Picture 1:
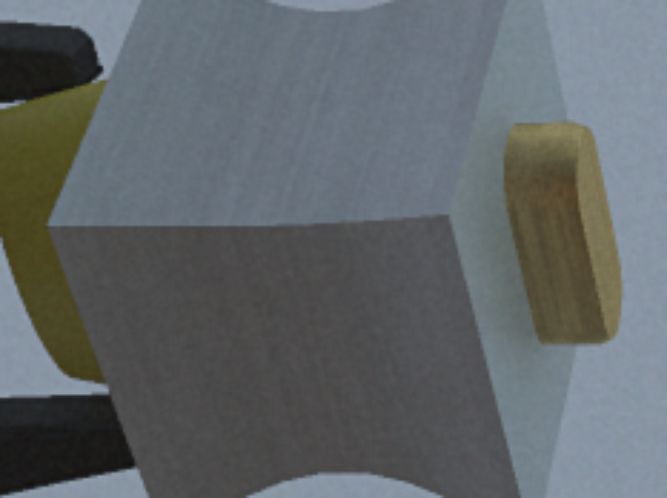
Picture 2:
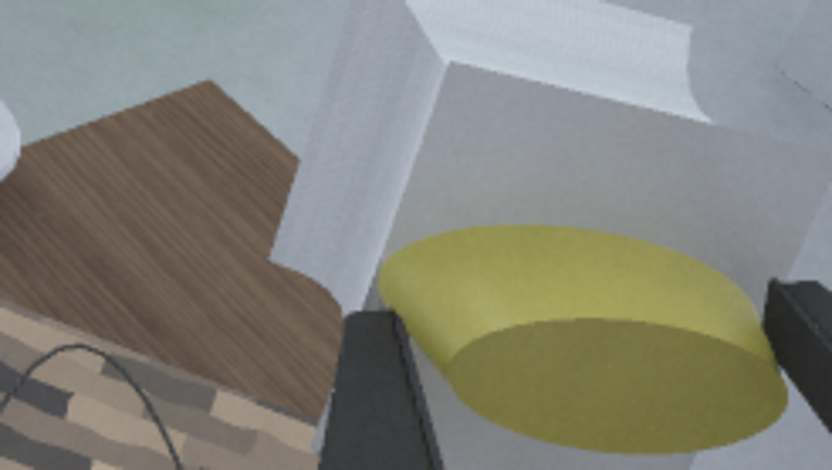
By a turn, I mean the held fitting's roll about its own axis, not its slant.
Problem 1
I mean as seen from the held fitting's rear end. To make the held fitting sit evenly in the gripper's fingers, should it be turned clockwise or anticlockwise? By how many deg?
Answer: Anticlockwise, 17 deg
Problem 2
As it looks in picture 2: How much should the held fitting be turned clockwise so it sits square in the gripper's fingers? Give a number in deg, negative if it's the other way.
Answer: -17
